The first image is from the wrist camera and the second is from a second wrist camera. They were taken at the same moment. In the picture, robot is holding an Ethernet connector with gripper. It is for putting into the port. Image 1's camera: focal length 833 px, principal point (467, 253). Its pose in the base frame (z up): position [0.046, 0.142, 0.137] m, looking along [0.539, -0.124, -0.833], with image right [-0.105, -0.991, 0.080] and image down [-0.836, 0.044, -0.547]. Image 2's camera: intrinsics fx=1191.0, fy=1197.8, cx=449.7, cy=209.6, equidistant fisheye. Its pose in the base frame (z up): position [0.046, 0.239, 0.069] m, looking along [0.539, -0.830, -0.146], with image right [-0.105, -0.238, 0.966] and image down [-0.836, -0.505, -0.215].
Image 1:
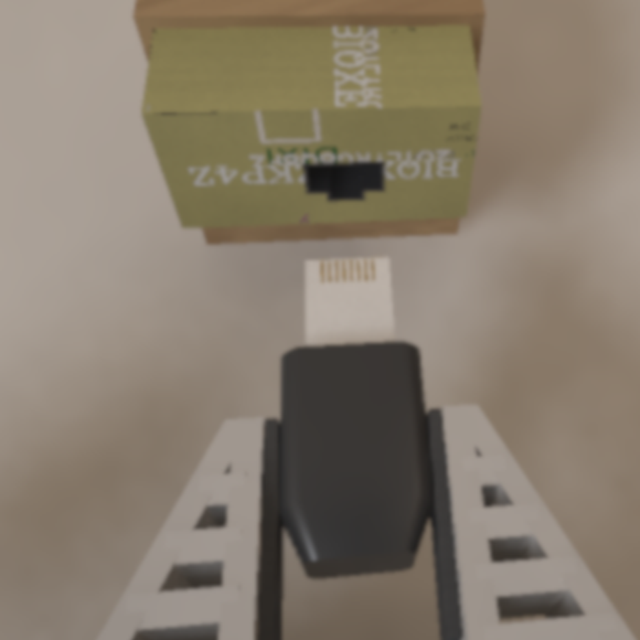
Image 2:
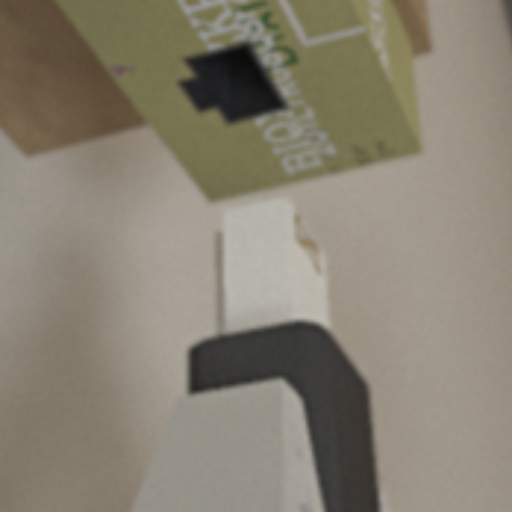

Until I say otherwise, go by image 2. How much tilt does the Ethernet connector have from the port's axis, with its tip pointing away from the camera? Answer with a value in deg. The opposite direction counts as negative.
-0.3
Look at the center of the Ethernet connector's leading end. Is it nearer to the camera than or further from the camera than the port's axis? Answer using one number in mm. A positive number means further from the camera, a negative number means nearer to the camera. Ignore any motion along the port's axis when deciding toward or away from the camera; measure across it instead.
-1
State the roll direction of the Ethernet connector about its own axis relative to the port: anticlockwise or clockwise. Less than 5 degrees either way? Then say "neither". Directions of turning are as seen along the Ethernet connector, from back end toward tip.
neither
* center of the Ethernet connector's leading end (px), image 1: (347, 270)
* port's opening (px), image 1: (345, 177)
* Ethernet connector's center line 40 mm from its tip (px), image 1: (359, 558)
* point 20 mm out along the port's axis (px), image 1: (348, 284)
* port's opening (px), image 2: (237, 84)
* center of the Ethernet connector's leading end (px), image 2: (275, 230)
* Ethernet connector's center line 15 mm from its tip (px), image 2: (281, 366)
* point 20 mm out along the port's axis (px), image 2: (238, 238)
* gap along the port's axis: 20 mm
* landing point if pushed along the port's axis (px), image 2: (271, 75)
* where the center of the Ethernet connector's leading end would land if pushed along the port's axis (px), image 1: (344, 161)
